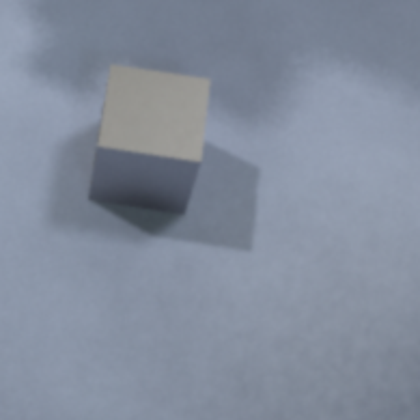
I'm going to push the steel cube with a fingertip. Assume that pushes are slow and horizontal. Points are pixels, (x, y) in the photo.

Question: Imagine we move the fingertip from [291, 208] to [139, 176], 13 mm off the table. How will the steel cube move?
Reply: It slides, and turns clockwise by about 55° (seen from above).
